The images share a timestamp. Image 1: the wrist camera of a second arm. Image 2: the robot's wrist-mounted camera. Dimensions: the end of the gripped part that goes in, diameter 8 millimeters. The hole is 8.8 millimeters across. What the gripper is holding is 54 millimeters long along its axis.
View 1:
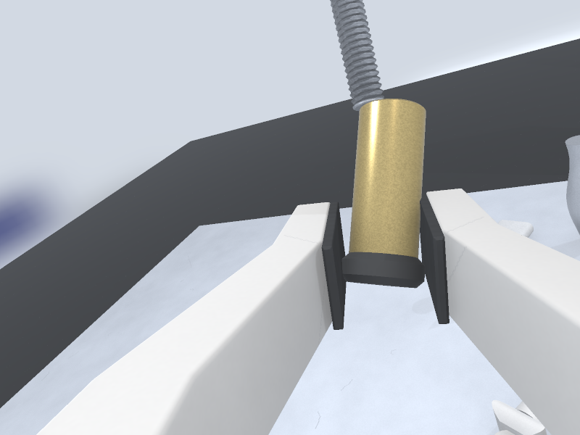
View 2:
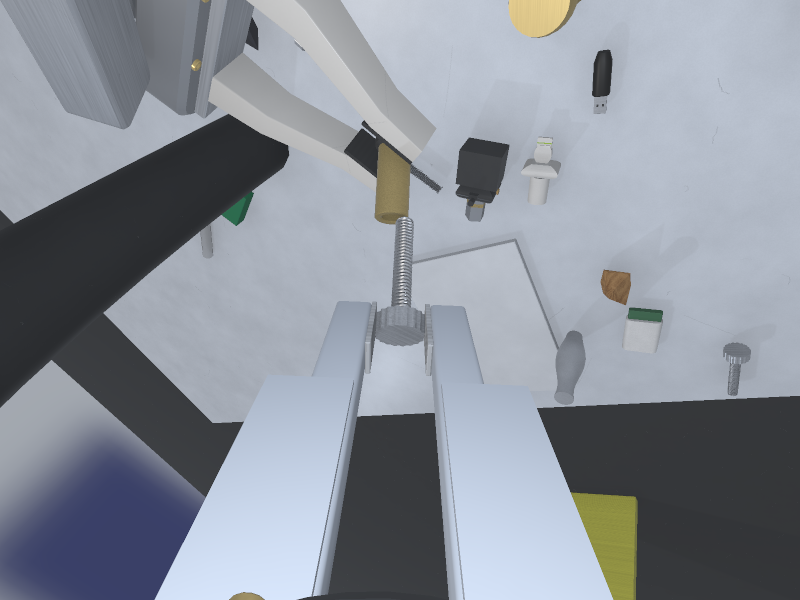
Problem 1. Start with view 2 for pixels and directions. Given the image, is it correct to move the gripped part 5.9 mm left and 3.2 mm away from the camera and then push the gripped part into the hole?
Not yet. Swing the gripped part's tail end 17 degrees away from the camera, pivoting on its tip. Then make that move, and guide it straight in.
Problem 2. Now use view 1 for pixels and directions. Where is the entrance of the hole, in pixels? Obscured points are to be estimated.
[392, 110]
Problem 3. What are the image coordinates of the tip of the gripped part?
[369, 106]
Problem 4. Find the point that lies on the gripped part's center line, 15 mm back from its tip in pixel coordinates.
[356, 46]
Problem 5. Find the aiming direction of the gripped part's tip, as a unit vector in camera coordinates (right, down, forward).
[0.20, 0.98, -0.06]
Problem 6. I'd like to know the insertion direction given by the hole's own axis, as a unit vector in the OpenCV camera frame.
[-0.09, 0.98, -0.15]
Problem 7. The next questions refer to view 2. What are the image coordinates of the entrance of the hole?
[391, 218]
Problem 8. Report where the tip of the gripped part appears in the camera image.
[404, 222]
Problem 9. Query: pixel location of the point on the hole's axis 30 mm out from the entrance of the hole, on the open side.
[388, 284]
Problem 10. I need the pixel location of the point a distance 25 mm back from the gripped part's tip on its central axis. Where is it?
[402, 270]
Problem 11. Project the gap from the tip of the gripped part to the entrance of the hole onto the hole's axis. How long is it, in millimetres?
2.5 mm
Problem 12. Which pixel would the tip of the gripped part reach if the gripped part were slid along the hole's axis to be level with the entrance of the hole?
[405, 216]
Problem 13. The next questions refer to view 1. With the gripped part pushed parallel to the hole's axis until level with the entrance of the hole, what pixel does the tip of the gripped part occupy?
[368, 116]
